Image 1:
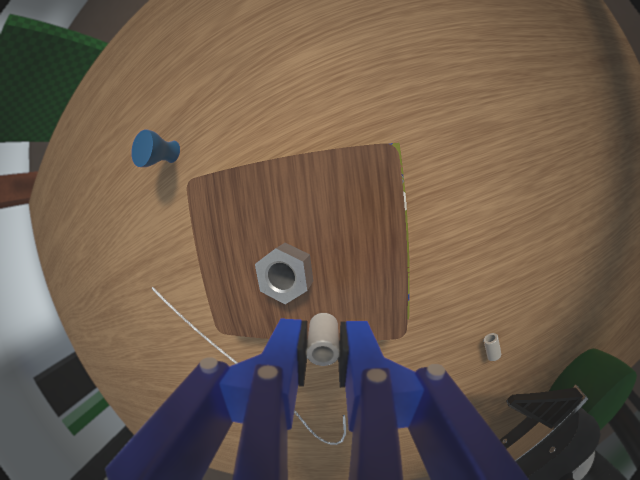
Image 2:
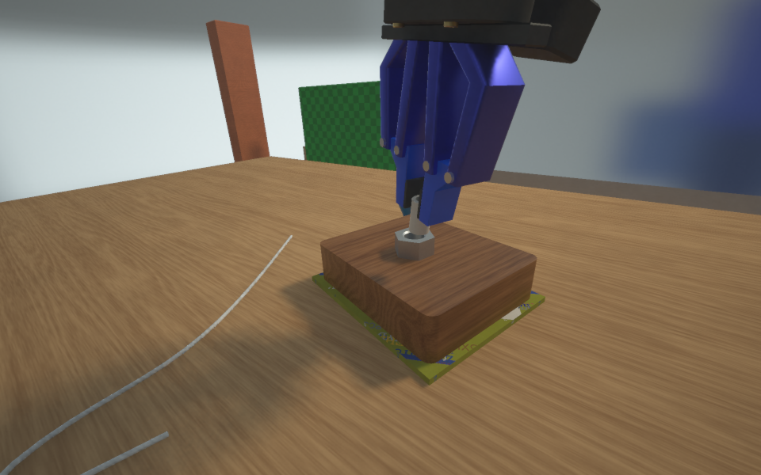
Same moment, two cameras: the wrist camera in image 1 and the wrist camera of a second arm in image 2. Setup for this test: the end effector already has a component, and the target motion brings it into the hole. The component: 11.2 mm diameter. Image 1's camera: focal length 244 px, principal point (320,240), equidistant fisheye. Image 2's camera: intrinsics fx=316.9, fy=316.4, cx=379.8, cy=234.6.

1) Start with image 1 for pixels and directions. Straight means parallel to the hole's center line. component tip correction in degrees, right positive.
10

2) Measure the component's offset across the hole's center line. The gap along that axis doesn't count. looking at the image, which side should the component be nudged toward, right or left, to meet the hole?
left

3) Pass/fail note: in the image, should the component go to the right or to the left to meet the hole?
To the left

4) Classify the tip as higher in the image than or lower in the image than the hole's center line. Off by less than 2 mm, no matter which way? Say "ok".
lower

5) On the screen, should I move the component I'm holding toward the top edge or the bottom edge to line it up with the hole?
top

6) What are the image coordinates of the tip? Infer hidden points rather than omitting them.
(323,324)

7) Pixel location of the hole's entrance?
(280,277)

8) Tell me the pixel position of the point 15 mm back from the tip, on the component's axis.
(323,347)

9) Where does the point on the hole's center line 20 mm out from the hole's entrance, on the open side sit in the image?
(262,295)

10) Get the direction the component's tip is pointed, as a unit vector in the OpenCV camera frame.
[0.03, -0.22, 0.98]

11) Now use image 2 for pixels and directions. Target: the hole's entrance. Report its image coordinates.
(414,234)

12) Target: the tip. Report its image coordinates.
(418,229)

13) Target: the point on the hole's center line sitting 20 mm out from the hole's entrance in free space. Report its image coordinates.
(414,205)

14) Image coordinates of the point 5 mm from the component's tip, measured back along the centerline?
(419,222)

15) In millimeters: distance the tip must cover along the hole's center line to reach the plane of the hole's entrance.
14.0 mm

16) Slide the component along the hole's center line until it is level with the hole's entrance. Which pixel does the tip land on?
(418,252)

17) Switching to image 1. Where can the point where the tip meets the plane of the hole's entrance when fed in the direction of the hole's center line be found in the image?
(329,309)

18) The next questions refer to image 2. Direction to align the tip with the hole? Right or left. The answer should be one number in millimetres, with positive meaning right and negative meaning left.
-2.7

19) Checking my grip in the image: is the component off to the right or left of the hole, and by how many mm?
Right, 2.7 mm

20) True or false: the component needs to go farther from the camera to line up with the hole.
True
